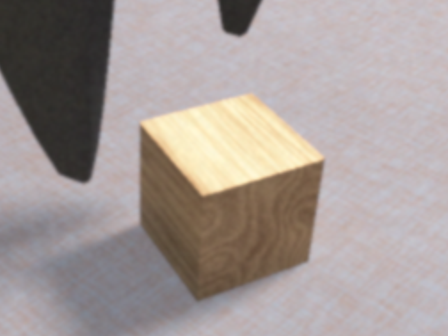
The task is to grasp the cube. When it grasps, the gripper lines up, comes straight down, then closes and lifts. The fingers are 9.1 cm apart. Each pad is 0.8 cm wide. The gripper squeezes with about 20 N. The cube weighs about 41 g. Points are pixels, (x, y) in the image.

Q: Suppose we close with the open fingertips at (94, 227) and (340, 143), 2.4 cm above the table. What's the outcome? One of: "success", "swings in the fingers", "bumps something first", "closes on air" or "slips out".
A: success
